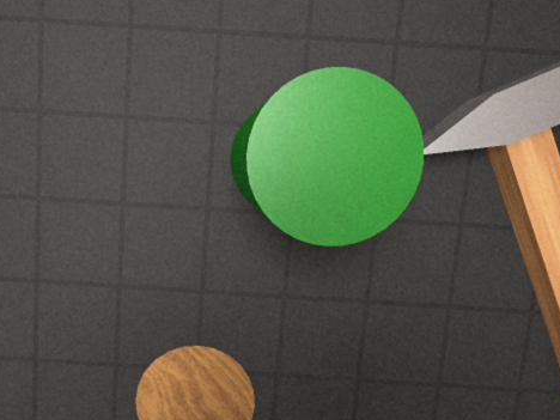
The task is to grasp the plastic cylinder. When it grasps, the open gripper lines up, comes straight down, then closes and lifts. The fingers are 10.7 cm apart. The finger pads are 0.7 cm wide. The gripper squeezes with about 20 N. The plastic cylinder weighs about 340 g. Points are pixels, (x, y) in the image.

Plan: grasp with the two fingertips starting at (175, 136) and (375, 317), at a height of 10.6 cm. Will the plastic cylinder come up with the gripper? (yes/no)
no
